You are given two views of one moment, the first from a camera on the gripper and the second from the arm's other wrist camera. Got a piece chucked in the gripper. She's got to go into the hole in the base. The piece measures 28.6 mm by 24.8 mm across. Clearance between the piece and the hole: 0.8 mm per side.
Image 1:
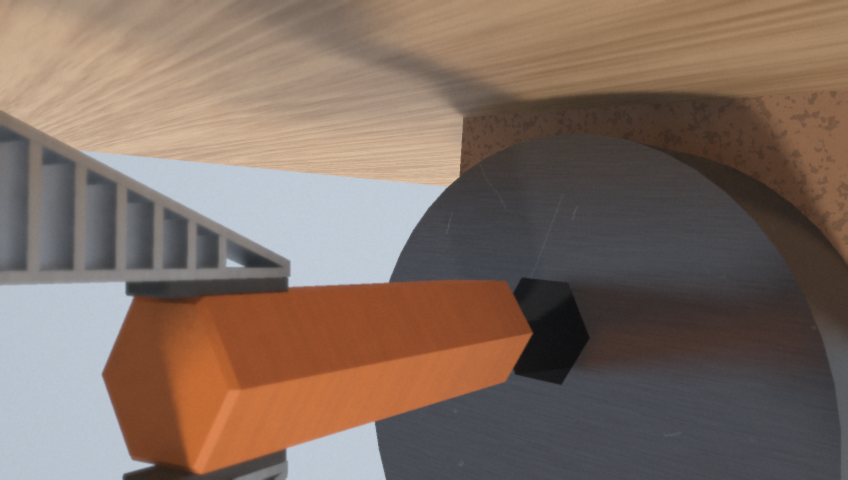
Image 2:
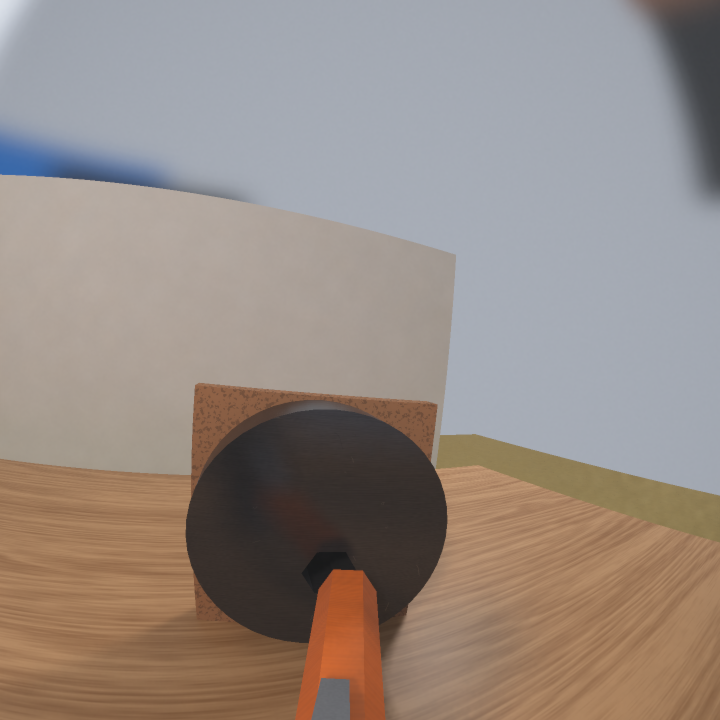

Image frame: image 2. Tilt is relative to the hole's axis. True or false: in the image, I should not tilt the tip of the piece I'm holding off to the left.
False

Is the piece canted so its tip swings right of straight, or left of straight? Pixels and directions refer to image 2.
Right

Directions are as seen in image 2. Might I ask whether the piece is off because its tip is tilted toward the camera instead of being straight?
No

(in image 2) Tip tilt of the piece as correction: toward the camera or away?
As correction, the tip should be tilted 6° toward the camera.

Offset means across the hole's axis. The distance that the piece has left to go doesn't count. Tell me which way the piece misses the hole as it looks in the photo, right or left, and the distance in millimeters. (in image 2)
Right, 5 millimeters

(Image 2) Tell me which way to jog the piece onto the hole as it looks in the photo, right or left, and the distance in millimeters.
Left, 5 millimeters

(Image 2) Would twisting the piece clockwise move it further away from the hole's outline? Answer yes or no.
No

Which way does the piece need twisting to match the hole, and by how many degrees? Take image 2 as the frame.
Clockwise, 4°

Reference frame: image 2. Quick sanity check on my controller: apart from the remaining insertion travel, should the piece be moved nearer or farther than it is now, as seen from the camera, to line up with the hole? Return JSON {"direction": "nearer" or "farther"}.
{"direction": "nearer"}

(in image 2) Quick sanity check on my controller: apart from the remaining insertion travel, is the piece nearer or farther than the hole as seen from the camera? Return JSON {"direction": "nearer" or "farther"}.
{"direction": "farther"}
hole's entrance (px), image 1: (541, 329)
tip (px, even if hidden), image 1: (481, 329)
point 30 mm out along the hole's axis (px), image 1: (463, 335)
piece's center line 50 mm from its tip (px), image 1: (369, 347)
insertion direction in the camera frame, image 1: [0.71, 0.04, 0.70]
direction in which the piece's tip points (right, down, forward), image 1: [0.51, 0.02, 0.86]
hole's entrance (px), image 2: (329, 572)
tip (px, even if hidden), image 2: (347, 589)
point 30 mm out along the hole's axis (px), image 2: (342, 604)
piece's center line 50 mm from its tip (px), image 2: (344, 653)
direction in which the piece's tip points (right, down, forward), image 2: [0.00, 0.00, 1.00]
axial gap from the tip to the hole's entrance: 17 mm
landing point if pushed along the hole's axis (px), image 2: (340, 572)
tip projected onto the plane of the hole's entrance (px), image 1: (523, 326)

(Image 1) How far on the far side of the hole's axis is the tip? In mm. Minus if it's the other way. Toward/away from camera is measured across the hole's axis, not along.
6
